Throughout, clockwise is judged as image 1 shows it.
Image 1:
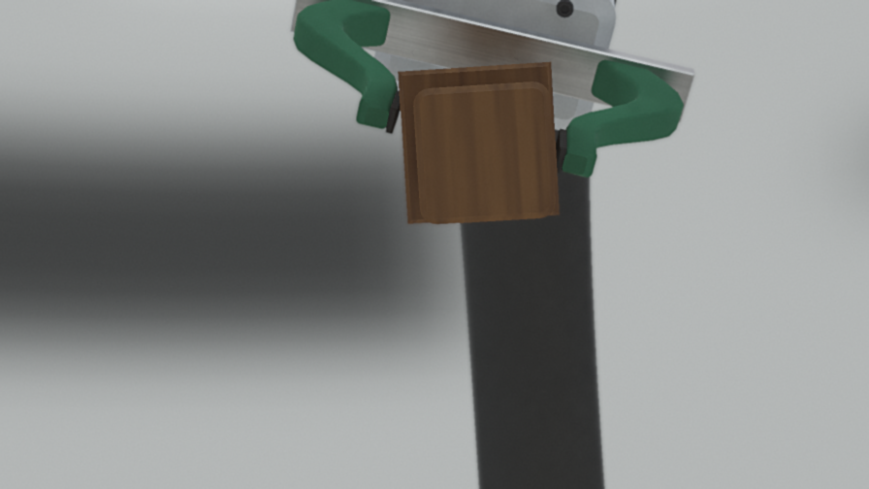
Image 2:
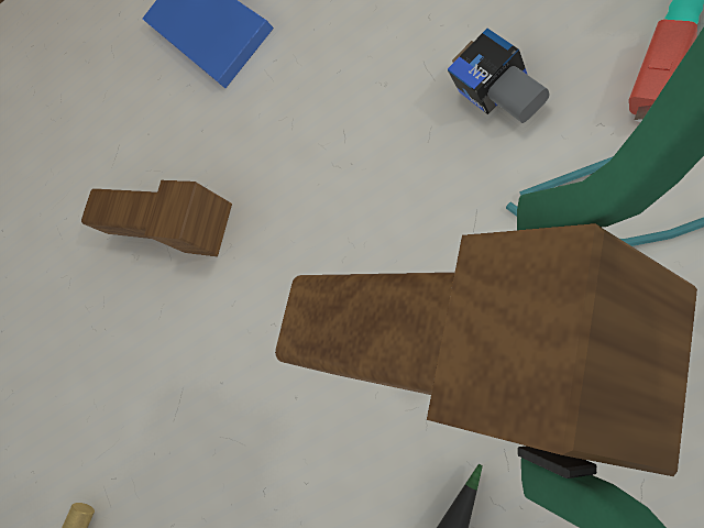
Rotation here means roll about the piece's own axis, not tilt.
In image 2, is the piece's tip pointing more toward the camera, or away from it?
Away
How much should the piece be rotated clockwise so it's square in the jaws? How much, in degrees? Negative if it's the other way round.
+17
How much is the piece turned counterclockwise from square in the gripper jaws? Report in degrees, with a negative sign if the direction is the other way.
+17
